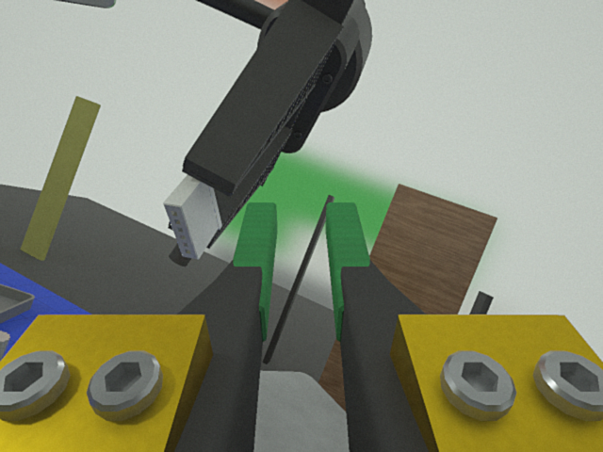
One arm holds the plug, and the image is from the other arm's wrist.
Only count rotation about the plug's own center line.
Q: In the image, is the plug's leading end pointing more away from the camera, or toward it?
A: toward
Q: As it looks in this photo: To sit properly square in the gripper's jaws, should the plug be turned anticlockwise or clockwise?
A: clockwise
